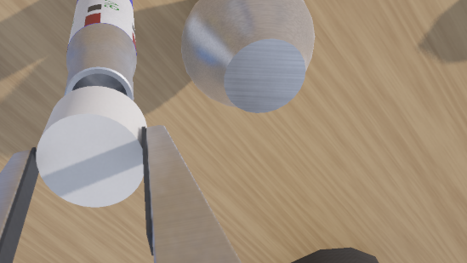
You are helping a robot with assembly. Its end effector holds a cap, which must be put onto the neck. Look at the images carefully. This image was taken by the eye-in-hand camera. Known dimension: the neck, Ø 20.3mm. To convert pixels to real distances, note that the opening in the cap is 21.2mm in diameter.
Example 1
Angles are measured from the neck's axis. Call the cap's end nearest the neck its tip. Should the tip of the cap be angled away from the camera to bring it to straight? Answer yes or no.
no
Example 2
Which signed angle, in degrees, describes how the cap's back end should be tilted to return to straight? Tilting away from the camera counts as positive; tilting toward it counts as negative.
+3°
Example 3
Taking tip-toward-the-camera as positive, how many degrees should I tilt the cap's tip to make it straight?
3 degrees
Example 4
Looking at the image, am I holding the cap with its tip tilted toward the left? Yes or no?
No
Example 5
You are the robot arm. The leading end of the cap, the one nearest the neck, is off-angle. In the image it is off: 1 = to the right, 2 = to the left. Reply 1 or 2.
1
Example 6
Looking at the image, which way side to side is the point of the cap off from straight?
Right
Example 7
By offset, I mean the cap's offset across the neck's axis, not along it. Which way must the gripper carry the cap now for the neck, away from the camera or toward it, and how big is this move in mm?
Away from the camera, 0.9 mm.
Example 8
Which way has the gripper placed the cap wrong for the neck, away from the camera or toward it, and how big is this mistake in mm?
Toward the camera, 0.9 mm.
